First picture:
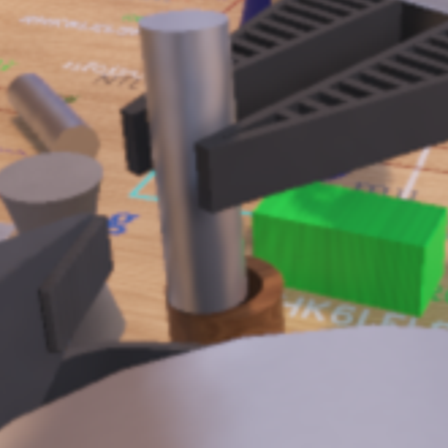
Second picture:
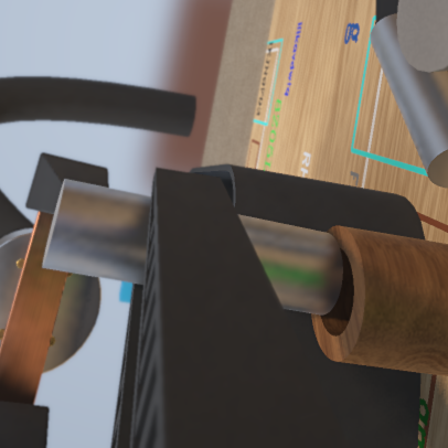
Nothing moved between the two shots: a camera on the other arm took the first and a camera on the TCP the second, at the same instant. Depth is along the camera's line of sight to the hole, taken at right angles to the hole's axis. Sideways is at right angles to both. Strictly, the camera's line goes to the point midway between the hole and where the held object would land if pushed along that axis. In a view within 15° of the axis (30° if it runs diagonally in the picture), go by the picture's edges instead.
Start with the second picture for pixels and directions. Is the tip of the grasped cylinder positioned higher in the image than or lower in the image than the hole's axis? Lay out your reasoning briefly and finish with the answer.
Tip at x=322, y=272, hole at x=334, y=290
Gap along the axis ≈ 1.2 mm
Pushed straight in, it lands at x=326, y=273
Its miss has a component of 15.6 px up in the image
Scale that way ≈ 4.16 px/mm
Offset = 15.6 / 4.16 = 3.8 mm
Final answer: Higher
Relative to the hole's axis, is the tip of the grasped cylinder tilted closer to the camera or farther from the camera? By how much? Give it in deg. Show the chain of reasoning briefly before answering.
If it were straight, the grasped cylinder would be seen about 66° from end-on
It's seen about 61° from end-on
Its rear end leans 66 - 61 = 5° closer to the camera, so its tip points farther from the camera
Final answer: Farther, 5 degrees
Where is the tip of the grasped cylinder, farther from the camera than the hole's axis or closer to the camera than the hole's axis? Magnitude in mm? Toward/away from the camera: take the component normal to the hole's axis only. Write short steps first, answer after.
The second picture: tip at x=322, y=272, hole at x=334, y=290
The first picture: tip at x=207, y=293, hole at x=224, y=285
Let g be the gap along the axis, d the offset away from the second picture's camera, and s the offset downward in the second picture
s ≈ -3.7 mm
In the second picture it looks 3.4 mm out along the axis: 0.91 g + 0.42 d + 0.01 s = 3.4
In the first picture it looks -1.9 mm out along the axis: 0.83 g - 0.56 d - 0.07 s = -1.9
Solving: g = 1.2 mm, d = 5.6 mm
Final answer: Farther, 5.6 mm
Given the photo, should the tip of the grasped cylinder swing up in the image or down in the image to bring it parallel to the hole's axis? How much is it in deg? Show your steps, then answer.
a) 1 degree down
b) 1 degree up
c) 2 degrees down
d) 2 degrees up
Tip at x=322, y=272
50 mm back along its center line: x=140, y=238
If it were straight, that would be at x=136, y=243
The difference has a component of 5.6 px up in the image
At about 4.27 px/mm, that's 5.6 / 4.27 = 1.3 mm
Its rear end leans asin(1.3 / 50) = 1° that way, so its tip points down in the image
Final answer: b
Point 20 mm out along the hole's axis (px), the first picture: x=220, y=220
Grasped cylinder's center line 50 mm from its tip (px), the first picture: x=191, y=109
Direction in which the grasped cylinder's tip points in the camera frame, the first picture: [0.01, 0.90, 0.43]
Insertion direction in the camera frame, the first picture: [-0.01, 0.86, 0.52]
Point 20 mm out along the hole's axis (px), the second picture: x=259, y=278
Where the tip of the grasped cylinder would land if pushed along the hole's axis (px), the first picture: x=208, y=297
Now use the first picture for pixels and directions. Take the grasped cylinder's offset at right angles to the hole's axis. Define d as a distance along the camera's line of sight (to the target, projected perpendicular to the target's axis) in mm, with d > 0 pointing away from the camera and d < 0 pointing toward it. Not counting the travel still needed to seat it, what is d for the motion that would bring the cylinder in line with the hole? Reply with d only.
5.0
